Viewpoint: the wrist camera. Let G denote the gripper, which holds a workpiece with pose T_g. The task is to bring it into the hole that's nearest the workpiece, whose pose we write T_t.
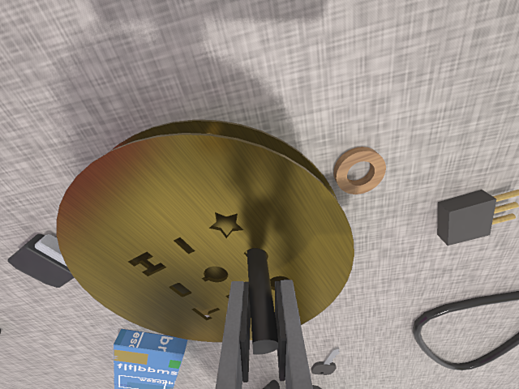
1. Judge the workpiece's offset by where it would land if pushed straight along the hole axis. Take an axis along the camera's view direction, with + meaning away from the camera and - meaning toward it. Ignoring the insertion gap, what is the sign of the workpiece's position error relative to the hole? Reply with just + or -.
-

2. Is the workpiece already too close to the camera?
Yes

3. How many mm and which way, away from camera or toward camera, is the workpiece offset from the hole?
5.6 mm toward the camera.

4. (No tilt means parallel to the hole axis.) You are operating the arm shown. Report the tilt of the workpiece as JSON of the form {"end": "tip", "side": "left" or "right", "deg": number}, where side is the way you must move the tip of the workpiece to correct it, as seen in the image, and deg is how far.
{"end": "tip", "side": "right", "deg": 5.4}

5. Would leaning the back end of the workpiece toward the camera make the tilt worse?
No

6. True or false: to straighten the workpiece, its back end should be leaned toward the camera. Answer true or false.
true

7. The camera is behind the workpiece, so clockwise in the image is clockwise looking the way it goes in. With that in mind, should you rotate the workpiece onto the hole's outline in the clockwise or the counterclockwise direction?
Rotate it in the counterclockwise direction.

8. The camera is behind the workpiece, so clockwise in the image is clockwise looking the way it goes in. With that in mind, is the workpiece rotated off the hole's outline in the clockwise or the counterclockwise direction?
It's rotated off in the clockwise direction.
